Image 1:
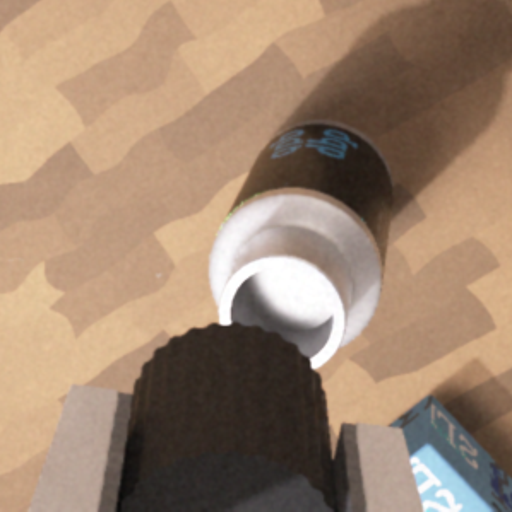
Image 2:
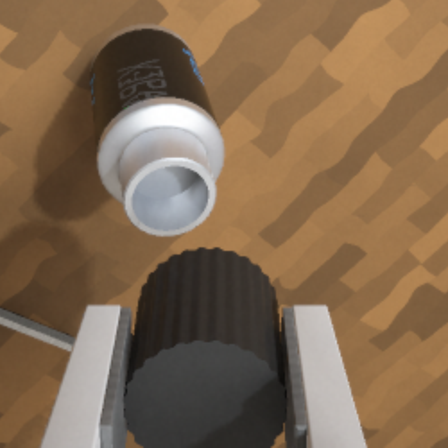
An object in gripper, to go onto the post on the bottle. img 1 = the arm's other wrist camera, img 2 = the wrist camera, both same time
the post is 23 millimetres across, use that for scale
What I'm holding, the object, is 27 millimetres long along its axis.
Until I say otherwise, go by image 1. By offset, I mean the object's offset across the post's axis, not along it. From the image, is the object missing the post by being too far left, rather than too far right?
Yes

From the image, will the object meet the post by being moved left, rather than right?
No

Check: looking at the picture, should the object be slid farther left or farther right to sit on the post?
Farther right

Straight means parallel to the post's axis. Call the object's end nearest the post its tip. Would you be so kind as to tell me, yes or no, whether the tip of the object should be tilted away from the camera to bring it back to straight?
Yes

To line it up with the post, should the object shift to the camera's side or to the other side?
the other side

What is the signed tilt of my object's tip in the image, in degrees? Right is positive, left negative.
-11°

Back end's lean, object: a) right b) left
a
